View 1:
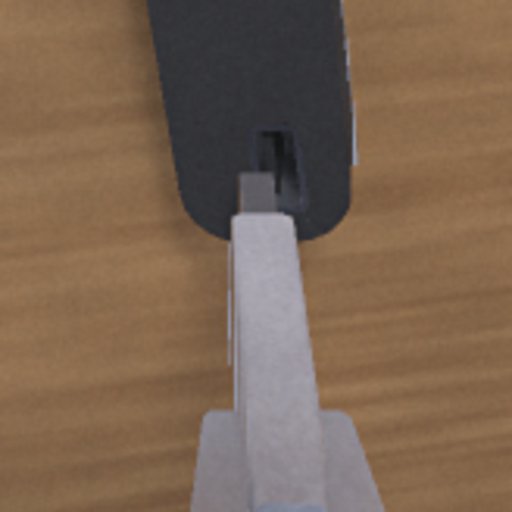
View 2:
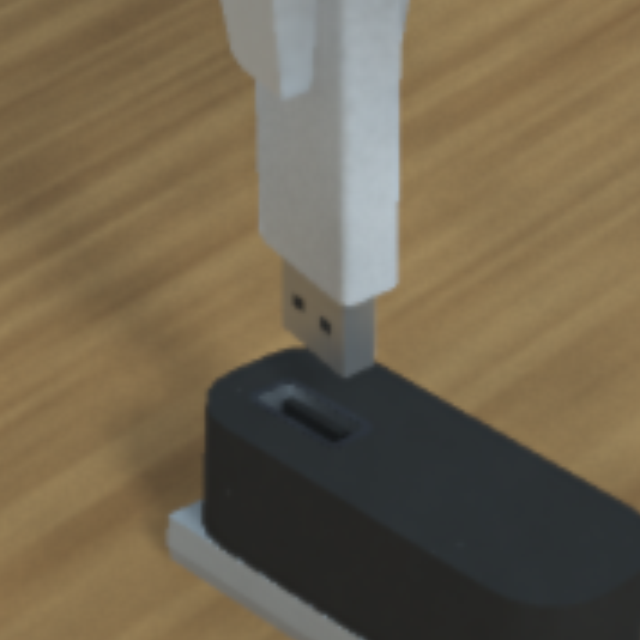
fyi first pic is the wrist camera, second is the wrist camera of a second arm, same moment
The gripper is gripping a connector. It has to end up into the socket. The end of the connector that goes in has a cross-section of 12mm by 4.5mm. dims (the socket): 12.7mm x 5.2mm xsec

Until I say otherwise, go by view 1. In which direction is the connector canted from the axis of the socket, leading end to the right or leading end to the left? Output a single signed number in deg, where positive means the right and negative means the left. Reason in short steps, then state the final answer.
Leading end at (254,210)
30 mm back along its center line: (270,377)
If it were straight, that would be at (234,389)
The difference has a component of 34.1 px to the right
At about 9.23 px/mm, that's 34.1 / 9.23 = 3.7 mm
Its back end leans asin(3.7 / 30) = 7° that way, so its leading end points to the left
=> -7
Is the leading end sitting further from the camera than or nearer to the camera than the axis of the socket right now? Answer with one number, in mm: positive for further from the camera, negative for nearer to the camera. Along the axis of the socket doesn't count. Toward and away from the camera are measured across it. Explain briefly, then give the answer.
View 1: leading end at (254,210), socket at (277,169)
View 2: leading end at (328,346), socket at (310,412)
Let g be the gap along the axis, d the offset away from view 1's camera, and s the offset to the right in view 1
s ≈ -2.6 mm
In view 1 it looks 5.5 mm out along the axis: 0.61 g + 0.79 d + 0.01 s = 5.5
In view 2 it looks 7.7 mm out along the axis: 0.84 g + 0.44 d - 0.31 s = 7.7
Solving: g = 7.6 mm, d = 1.1 mm
=> 1.1
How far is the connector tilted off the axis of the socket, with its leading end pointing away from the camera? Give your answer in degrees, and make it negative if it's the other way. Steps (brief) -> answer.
If it were straight, the connector would be seen about 40° from end-on
It's seen about 36° from end-on
Its back end leans 40 - 36 = 4° nearer to the camera, so its leading end points further from the camera
=> 4
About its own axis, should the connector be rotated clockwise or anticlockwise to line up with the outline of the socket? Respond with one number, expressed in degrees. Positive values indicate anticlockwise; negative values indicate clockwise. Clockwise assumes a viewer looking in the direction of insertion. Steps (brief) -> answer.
Across its leading end, its midline runs from (236,210) to (271,210)
Matched to the socket, that would run from (236,212) to (271,208)
So it's rolled about 8° clockwise
=> 8
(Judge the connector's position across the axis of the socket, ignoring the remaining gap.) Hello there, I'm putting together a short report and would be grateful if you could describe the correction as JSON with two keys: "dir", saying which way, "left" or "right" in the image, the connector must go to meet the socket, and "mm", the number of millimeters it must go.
{"dir": "right", "mm": 2.6}
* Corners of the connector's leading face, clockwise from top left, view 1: (238,171), (273,171), (269,249), (235,248)
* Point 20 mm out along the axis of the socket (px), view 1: (268,273)
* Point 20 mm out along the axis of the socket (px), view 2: (320,261)
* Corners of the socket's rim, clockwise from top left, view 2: (256,397), (289,382), (365,427), (333,443)
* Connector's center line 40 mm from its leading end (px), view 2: (326,46)
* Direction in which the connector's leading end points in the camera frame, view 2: [-0.11, 0.78, 0.62]
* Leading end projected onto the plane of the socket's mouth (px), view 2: (324,402)
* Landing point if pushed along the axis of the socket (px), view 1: (258,173)
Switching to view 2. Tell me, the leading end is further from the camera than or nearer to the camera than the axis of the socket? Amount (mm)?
Further, 2.3 mm
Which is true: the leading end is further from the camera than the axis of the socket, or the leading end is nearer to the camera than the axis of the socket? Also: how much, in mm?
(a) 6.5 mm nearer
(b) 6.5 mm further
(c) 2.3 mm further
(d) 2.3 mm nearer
c
